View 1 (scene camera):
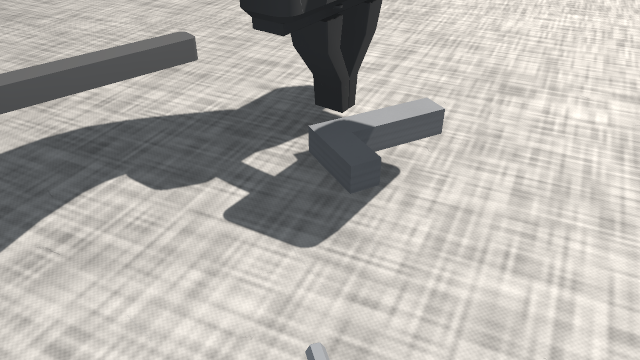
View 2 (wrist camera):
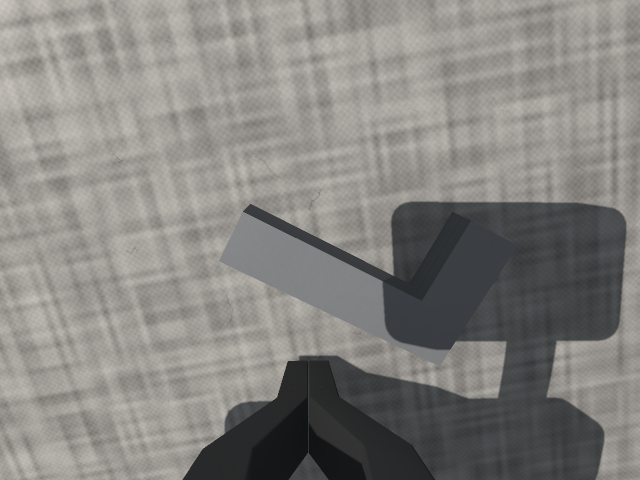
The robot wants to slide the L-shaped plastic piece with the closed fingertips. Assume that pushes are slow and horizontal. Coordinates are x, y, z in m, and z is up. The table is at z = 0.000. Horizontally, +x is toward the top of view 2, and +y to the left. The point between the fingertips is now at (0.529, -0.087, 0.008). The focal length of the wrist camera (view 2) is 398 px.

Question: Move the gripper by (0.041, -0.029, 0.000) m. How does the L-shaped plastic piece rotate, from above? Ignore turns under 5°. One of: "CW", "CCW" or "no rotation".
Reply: CCW
